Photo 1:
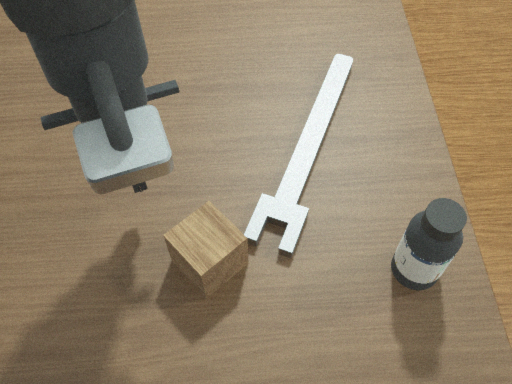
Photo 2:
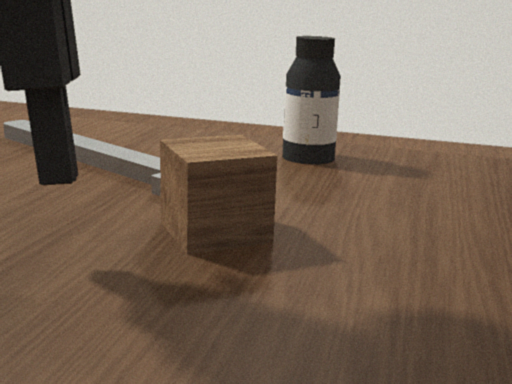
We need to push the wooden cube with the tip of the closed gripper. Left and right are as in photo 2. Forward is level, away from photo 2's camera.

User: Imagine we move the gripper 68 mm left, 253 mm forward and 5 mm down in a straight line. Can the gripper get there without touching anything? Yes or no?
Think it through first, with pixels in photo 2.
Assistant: Path of the gripper's tip: (59, 181) to (63, 94)
Height above the table: 37 mm to 32 mm
Nothing is in the way.
Answer: Yes
